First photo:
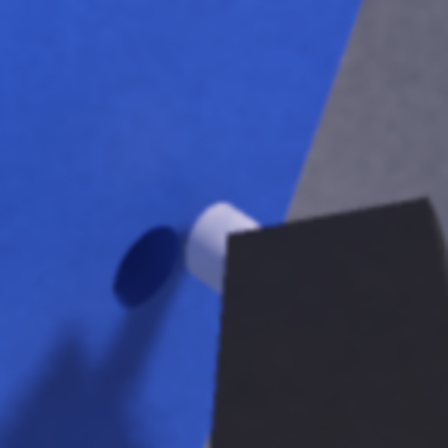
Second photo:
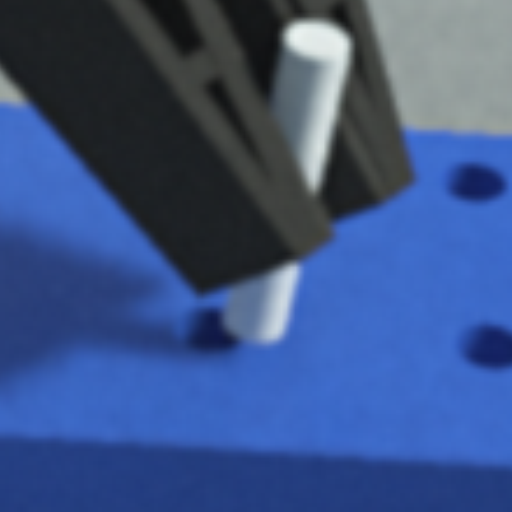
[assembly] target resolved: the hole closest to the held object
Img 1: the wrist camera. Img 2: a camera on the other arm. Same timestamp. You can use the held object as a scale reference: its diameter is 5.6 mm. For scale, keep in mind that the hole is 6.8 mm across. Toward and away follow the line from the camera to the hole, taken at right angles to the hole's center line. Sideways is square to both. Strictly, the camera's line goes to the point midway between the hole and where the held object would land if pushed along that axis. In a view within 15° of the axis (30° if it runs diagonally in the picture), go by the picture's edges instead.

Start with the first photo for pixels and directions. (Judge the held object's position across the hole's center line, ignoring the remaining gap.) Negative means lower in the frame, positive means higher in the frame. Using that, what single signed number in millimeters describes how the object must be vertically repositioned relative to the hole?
-5 mm
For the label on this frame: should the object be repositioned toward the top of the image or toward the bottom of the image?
Bottom
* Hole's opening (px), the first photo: (146, 266)
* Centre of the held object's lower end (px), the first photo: (211, 239)
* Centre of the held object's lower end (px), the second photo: (253, 323)
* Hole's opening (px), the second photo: (209, 329)
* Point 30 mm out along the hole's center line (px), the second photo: (235, 63)
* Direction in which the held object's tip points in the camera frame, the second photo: [-0.15, 0.81, 0.57]
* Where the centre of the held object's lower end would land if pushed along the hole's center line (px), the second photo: (250, 348)
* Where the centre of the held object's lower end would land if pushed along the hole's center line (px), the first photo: (184, 217)
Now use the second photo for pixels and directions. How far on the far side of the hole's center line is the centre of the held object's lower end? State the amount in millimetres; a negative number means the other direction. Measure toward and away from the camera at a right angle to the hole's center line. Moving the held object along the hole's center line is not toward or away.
-2
